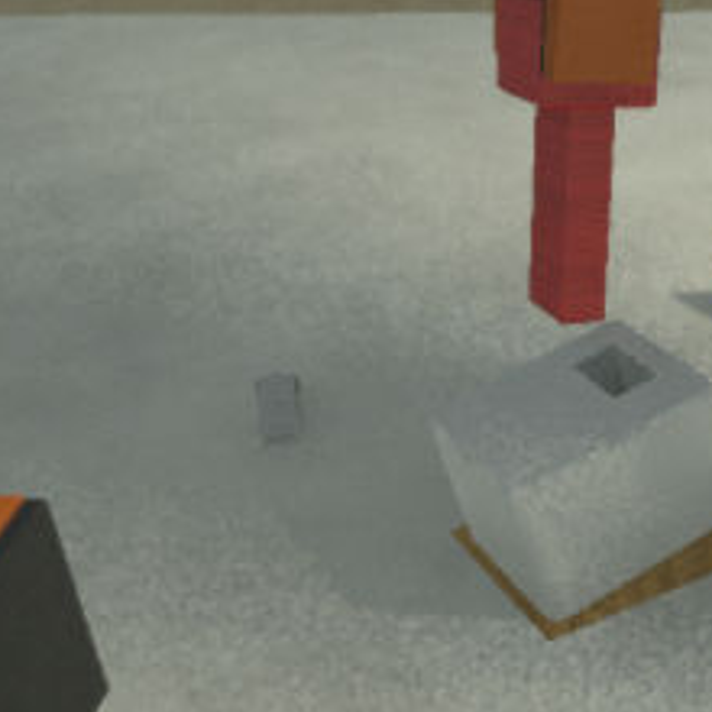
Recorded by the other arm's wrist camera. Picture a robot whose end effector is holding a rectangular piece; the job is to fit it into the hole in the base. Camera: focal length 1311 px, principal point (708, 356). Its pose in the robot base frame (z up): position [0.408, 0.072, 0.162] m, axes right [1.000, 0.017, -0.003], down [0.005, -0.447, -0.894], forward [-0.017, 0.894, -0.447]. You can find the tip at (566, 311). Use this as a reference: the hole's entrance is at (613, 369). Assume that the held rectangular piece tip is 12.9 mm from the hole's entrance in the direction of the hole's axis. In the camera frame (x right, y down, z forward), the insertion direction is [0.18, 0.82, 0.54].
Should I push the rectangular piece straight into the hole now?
Not yet. Tilt the rectangular piece's tail end 17° to the left and 12° toward the viewer, pivoting on its tip. Twist it 5° anticlockwise, as seen from its tail end. Shift the rectangular piece 6.3 mm to the right and 5.4 mm toward the viewer. Then guide it straight in.

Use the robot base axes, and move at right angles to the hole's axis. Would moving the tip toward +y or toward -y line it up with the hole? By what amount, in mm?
-y, 4.0 mm

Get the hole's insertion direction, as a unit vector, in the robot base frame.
[0.17, 0.12, -0.98]

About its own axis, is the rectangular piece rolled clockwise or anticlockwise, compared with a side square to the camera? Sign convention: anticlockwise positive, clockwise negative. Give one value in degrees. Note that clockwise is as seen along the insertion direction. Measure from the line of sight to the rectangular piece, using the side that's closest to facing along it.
24

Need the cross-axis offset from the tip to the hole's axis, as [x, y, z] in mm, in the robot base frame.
[7.3, -4.0, 0.8]

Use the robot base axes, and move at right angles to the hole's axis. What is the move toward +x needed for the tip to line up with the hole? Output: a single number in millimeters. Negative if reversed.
7.3

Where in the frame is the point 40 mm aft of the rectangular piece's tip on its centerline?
(574, 113)

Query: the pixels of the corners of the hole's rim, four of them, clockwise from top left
(571, 364), (613, 343), (657, 374), (614, 397)

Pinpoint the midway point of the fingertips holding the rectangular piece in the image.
(568, 67)

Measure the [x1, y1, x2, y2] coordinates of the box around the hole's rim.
[571, 343, 657, 397]

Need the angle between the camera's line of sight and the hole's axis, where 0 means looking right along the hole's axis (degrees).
57°

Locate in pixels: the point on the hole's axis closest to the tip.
(599, 316)

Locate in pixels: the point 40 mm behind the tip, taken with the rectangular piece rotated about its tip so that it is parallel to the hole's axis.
(514, 131)

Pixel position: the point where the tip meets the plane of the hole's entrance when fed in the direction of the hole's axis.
(580, 364)

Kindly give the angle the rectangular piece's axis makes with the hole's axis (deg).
21°
